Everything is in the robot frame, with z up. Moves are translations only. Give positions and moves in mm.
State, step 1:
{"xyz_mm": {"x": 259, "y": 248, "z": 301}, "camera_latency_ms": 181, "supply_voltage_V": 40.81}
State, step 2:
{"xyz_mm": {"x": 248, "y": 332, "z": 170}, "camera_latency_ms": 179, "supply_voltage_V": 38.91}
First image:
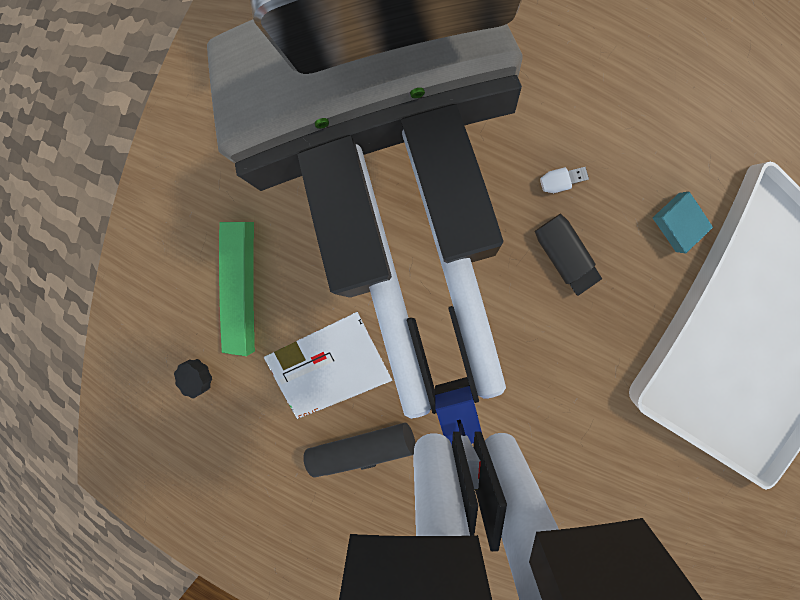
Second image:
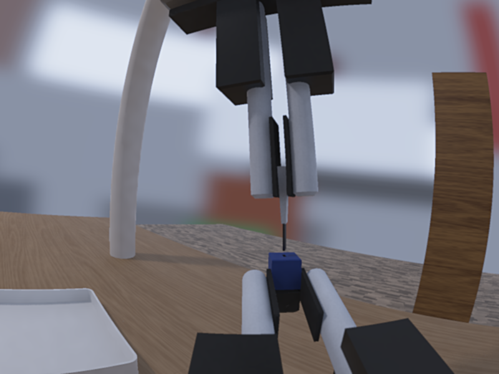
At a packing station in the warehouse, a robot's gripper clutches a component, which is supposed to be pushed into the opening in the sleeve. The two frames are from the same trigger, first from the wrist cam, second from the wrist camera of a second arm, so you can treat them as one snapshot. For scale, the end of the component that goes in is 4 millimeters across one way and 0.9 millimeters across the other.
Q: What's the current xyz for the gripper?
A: {"x": 248, "y": 332, "z": 170}

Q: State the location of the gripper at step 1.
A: {"x": 259, "y": 248, "z": 301}

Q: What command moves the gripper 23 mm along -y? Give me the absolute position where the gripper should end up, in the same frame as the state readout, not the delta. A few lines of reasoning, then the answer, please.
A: Now at {"x": 248, "y": 332, "z": 170}
Move by {"x": 0, "y": -23, "z": 0}
x: 248 + 0 = 248
y: 332 - 23 = 309
z: 170 + 0 = 170
So: {"x": 248, "y": 309, "z": 170}
